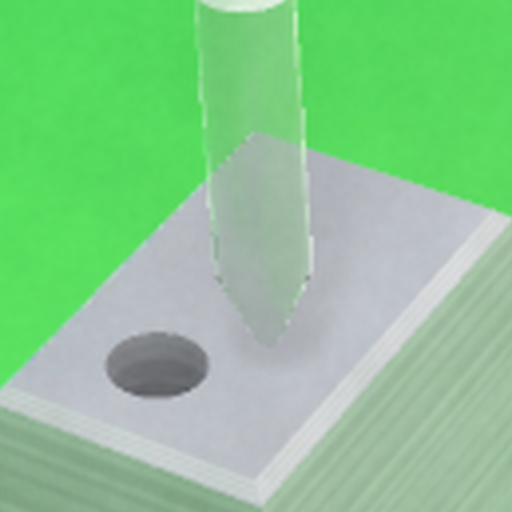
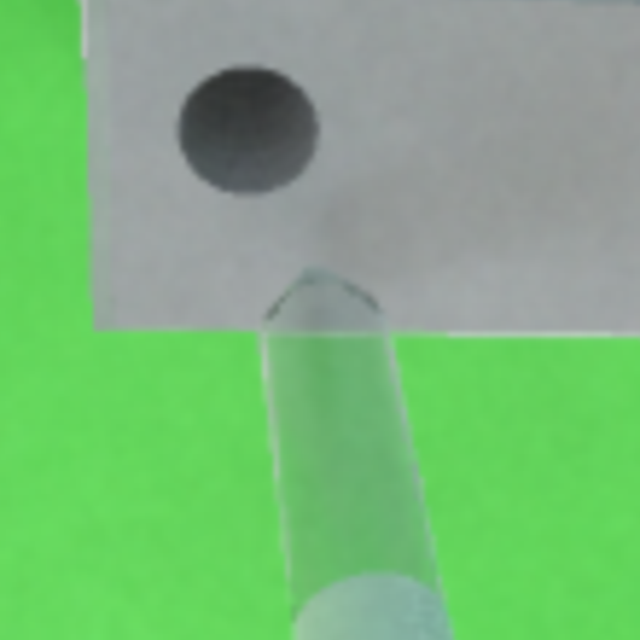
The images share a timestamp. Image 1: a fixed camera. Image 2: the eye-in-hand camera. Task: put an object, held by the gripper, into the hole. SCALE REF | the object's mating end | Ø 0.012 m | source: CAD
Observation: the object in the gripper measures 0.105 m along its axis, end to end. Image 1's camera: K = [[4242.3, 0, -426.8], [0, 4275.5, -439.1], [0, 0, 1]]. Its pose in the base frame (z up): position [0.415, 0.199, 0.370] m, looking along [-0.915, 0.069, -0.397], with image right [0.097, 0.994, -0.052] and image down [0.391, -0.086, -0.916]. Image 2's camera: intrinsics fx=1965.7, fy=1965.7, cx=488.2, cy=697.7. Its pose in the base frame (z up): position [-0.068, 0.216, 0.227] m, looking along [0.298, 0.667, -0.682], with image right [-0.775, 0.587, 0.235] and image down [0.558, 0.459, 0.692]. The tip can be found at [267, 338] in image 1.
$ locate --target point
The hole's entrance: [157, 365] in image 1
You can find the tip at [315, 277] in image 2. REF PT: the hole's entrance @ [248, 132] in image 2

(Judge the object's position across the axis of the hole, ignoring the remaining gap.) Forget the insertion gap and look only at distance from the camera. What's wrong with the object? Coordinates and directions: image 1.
Too close to the camera.
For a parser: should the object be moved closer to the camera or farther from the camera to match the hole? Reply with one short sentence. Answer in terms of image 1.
It should be moved farther from the camera.
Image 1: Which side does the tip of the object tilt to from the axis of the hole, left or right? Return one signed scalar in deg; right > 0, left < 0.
1.2
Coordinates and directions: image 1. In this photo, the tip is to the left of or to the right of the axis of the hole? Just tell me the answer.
Right
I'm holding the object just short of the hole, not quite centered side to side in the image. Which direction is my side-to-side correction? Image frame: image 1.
Leftward.
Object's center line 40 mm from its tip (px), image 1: [249, 67]
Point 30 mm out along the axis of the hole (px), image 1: [146, 168]
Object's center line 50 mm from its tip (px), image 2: [370, 618]
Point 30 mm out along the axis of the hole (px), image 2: [270, 315]
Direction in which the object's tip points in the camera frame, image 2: [-0.15, -0.68, 0.72]
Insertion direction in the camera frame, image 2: [-0.15, -0.70, 0.70]
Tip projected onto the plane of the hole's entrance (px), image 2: [310, 250]
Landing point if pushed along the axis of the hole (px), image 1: [269, 368]
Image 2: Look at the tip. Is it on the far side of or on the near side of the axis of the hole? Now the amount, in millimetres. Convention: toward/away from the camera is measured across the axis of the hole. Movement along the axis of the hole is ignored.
Far side, 13 mm
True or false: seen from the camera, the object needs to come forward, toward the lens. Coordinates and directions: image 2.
True
